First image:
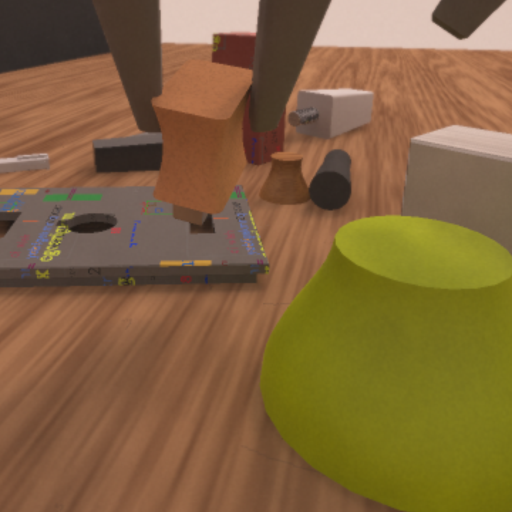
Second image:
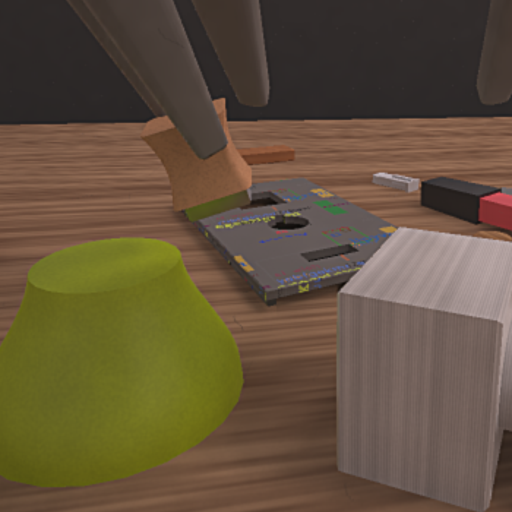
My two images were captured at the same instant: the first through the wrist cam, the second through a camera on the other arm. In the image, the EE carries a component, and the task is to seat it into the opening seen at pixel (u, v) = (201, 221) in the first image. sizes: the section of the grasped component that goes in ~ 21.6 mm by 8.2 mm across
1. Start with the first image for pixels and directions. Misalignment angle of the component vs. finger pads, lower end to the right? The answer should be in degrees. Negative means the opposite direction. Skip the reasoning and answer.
-1
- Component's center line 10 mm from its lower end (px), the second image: [211, 183]
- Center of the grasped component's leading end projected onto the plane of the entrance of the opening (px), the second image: [224, 272]
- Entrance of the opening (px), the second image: [329, 252]
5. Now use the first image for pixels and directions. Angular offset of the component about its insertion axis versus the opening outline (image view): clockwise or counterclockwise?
clockwise
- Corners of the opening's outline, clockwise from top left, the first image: [188, 210], [211, 209], [215, 233], [190, 233]
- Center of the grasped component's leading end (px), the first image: [201, 199]
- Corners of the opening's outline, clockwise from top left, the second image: [299, 253], [348, 243], [359, 250], [309, 261]
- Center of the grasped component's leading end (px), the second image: [221, 208]
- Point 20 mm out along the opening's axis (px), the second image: [329, 203]
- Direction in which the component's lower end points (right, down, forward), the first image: [-0.04, 0.79, 0.61]
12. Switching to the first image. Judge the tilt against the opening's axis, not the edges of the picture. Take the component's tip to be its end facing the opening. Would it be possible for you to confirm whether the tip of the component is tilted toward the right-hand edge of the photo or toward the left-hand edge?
It is tilted toward the left-hand edge.
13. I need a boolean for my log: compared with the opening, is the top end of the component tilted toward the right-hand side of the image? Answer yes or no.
yes
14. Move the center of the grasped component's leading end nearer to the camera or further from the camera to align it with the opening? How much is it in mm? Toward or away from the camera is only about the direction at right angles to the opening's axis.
Further, 41.5 mm
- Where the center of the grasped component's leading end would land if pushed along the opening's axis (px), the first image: [201, 275]
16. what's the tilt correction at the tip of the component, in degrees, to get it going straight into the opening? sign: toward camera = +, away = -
+19°
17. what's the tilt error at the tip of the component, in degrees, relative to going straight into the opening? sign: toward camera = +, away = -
-19°
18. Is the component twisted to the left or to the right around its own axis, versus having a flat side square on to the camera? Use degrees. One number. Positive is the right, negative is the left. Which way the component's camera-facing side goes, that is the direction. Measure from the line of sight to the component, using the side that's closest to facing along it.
-18
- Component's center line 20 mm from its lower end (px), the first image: [204, 139]
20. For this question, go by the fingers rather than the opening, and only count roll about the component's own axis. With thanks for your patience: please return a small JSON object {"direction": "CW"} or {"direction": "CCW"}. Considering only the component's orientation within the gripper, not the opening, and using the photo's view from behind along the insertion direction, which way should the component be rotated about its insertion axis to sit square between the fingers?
{"direction": "CCW"}
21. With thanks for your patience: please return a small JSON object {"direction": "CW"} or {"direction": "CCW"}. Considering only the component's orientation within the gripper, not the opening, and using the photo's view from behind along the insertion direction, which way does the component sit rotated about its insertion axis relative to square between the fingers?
{"direction": "CW"}
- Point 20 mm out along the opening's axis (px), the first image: [201, 169]
